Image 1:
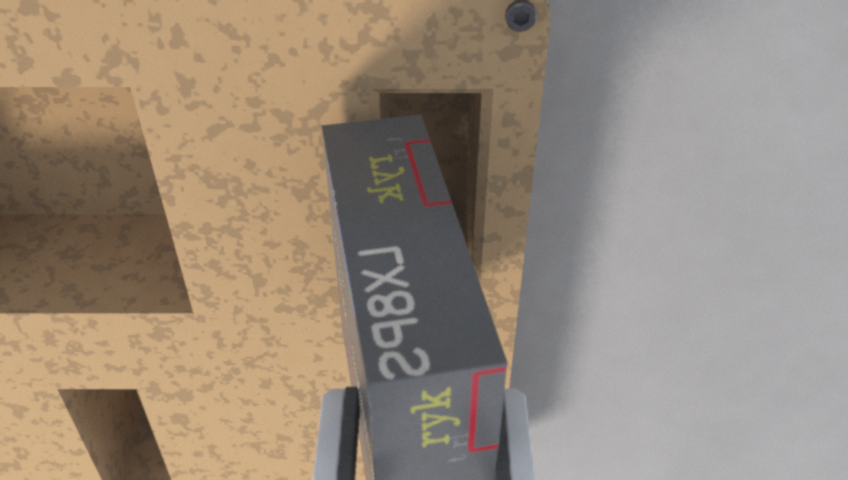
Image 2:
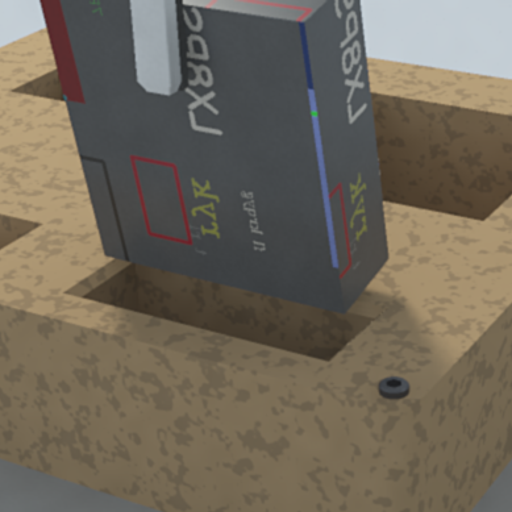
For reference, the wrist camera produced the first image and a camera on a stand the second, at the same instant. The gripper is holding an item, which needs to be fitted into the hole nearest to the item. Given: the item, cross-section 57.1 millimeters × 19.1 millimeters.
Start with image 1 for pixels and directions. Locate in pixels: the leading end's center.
x=377, y=232
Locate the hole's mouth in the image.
x=429, y=213
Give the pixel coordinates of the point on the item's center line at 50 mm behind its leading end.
x=421, y=424
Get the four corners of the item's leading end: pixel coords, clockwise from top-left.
x=321, y=124, x=421, y=114, x=421, y=317, x=341, y=328
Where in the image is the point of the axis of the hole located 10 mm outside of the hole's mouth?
x=430, y=244
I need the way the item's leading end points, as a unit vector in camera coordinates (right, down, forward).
[-0.19, -0.65, 0.73]
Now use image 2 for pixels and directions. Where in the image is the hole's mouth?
x=223, y=300
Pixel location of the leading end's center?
x=244, y=257
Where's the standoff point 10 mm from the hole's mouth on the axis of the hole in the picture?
x=220, y=255
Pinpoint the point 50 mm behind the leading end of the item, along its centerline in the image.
x=203, y=39
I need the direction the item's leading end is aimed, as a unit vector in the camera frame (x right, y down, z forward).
[0.11, 0.79, 0.61]
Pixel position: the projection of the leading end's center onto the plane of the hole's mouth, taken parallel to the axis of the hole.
x=245, y=275
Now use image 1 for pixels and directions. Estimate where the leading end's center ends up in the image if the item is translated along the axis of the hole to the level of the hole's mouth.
x=378, y=220
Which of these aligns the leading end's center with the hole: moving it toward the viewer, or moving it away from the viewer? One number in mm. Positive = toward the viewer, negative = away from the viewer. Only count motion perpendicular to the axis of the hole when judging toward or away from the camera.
2
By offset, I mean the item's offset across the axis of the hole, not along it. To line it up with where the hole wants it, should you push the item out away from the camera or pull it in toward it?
Pull in
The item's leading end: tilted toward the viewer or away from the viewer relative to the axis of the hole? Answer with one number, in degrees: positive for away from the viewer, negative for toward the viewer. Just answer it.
1
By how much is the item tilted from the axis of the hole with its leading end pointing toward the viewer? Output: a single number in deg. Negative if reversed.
-1
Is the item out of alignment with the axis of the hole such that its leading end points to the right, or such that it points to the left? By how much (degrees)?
Left, 11°
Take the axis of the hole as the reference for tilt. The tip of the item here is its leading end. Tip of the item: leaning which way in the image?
Left
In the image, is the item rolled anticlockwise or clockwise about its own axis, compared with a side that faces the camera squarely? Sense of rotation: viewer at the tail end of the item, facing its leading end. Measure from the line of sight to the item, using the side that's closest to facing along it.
Clockwise
